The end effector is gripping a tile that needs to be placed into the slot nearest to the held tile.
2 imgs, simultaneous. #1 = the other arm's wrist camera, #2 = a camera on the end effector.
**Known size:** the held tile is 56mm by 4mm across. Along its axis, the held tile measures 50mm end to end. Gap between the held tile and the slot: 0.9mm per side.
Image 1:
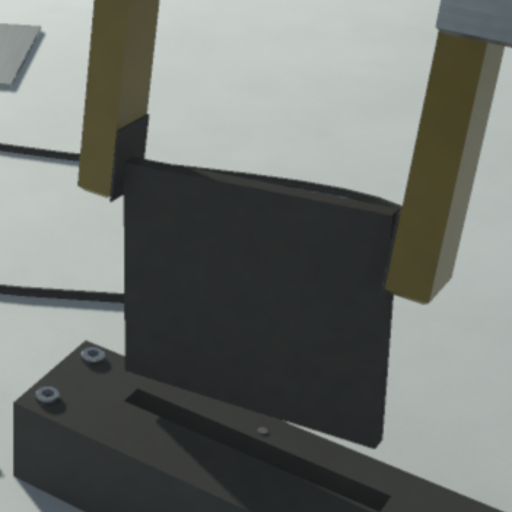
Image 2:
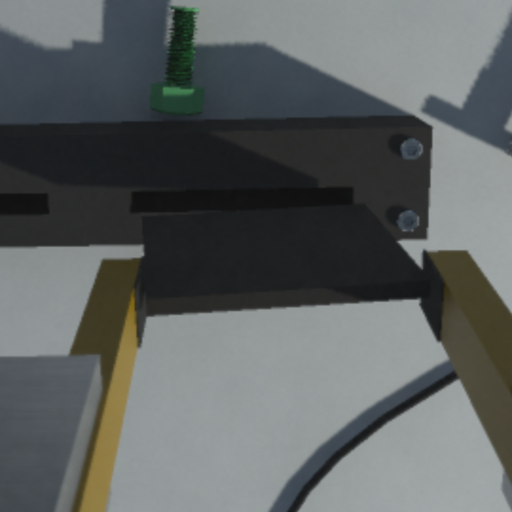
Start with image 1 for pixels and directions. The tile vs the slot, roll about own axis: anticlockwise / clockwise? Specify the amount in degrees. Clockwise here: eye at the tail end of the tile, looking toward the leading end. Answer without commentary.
1° anticlockwise

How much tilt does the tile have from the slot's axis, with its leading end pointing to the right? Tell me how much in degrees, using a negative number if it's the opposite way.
3

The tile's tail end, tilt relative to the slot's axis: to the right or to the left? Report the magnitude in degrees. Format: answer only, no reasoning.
3° left

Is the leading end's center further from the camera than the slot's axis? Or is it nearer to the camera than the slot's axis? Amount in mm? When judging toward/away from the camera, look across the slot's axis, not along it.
4 mm further

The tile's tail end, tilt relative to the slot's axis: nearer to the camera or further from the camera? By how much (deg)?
6° further

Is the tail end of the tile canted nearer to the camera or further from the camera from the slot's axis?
Further
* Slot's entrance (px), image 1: (250, 445)
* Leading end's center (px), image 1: (246, 404)
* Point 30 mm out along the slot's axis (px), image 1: (262, 327)
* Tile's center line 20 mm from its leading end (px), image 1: (248, 319)
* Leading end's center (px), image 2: (254, 217)
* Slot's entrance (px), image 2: (241, 199)
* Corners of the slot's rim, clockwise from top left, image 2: (129, 191), (354, 186), (353, 208), (130, 213)
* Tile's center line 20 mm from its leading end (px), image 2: (266, 245)
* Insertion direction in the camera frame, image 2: [0.03, -0.26, 0.96]
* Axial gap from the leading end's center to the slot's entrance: 8 mm
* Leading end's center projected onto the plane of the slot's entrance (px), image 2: (252, 209)
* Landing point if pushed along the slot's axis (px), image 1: (243, 433)

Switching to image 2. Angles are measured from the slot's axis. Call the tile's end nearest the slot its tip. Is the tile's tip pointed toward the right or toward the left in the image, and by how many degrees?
Toward the left, 6°

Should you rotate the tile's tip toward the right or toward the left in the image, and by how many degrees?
Toward the right, 6°

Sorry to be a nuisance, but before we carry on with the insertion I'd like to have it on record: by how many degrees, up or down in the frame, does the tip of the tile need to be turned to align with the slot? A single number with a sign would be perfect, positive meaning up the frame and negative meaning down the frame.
-4°

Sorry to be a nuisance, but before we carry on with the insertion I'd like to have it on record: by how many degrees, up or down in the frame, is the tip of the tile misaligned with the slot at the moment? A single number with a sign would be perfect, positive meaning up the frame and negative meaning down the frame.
+4°
